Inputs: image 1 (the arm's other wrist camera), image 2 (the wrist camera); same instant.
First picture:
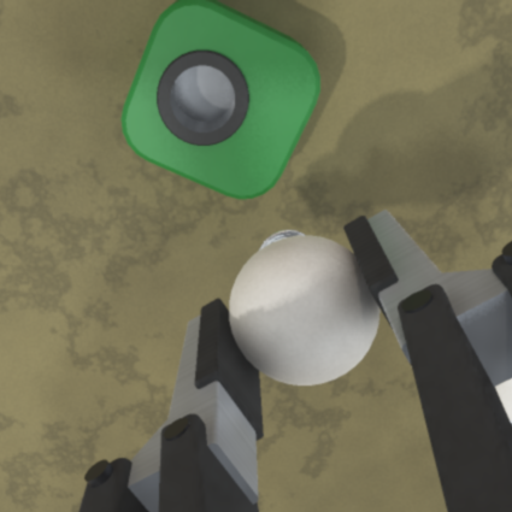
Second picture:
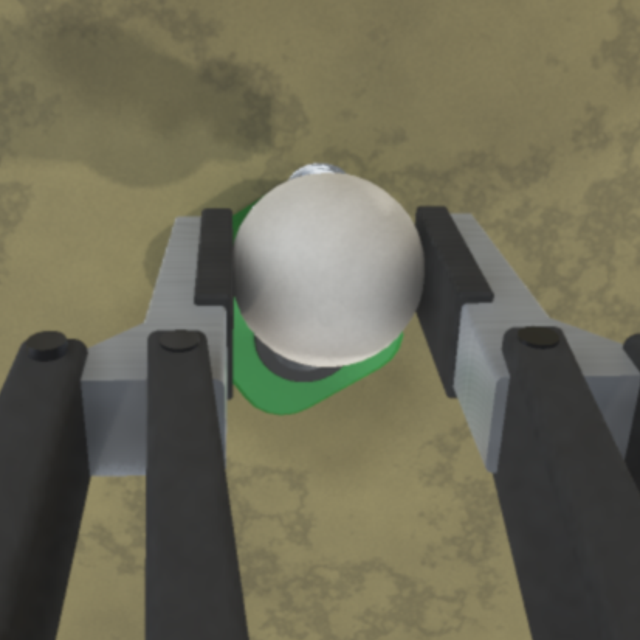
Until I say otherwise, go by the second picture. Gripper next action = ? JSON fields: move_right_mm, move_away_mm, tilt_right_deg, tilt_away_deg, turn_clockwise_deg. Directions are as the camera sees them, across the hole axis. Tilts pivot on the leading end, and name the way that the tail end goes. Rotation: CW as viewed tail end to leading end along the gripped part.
{"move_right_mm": -6.9, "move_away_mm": 38.1, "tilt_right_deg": 2, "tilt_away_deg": 0, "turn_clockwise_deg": 0}
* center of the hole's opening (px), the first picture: (202, 99)
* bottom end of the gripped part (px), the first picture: (287, 256)
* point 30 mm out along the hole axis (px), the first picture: (198, 124)
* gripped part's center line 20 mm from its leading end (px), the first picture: (296, 288)
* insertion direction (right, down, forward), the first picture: [0.00, -0.44, 0.90]
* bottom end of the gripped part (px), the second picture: (319, 197)
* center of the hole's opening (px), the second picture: (305, 340)
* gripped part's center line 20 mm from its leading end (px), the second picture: (323, 240)
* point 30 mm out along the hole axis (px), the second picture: (314, 418)
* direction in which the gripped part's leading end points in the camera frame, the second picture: [0.05, -0.44, 0.89]
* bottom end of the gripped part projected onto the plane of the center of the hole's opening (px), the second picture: (313, 168)
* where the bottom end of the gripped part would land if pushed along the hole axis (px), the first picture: (282, 233)
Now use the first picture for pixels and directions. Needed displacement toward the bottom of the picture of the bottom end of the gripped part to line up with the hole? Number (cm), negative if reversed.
-3.32
